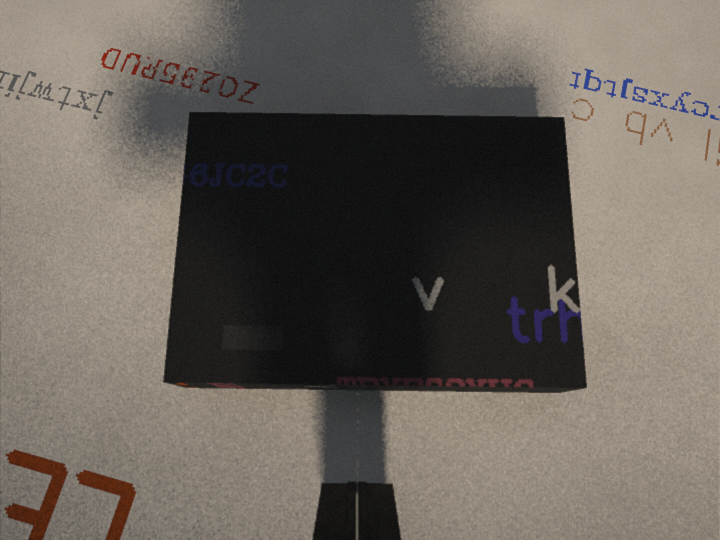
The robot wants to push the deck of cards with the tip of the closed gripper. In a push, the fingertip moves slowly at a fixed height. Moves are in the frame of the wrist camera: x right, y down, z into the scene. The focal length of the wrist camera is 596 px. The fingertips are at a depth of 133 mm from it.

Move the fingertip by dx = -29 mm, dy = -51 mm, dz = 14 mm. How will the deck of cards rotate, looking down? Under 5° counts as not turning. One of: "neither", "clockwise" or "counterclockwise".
clockwise

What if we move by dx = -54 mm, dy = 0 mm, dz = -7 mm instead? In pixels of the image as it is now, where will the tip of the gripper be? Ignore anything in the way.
(104, 528)
